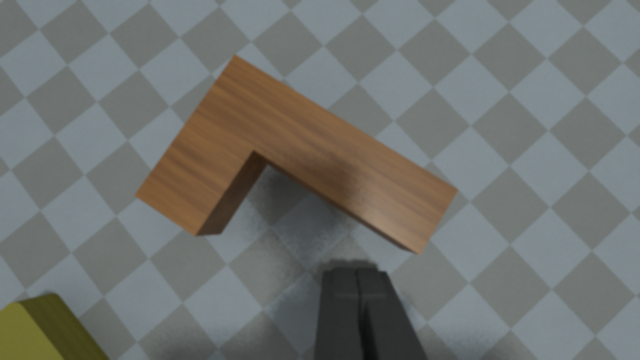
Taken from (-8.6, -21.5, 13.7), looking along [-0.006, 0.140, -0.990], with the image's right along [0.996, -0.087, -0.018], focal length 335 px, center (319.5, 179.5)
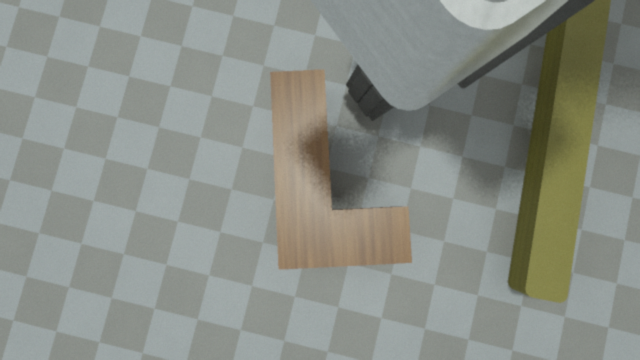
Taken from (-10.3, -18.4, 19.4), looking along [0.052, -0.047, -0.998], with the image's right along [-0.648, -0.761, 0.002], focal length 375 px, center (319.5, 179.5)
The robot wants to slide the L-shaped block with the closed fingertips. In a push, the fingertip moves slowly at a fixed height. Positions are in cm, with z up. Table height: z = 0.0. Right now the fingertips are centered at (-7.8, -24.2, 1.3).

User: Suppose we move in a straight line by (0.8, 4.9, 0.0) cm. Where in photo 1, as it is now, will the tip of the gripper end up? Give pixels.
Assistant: (362, 165)

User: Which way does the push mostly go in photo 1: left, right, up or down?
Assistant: up

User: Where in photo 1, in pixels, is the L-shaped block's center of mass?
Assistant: (291, 163)

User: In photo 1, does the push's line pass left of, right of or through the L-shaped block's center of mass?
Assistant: Right of it

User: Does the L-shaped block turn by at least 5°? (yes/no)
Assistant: yes
